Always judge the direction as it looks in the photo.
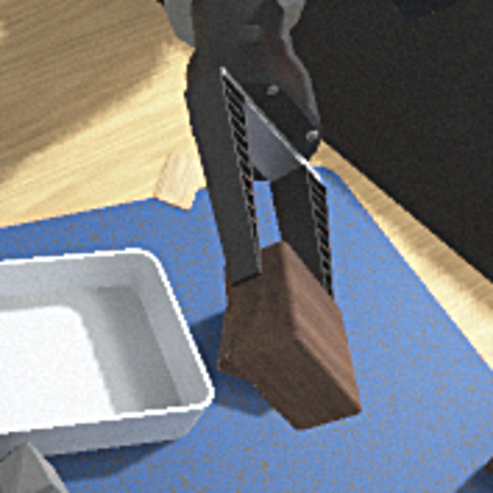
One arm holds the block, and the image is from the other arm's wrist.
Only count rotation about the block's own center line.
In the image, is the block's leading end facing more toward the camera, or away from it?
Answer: Toward
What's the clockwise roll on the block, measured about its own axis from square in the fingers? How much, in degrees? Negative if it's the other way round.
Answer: 4
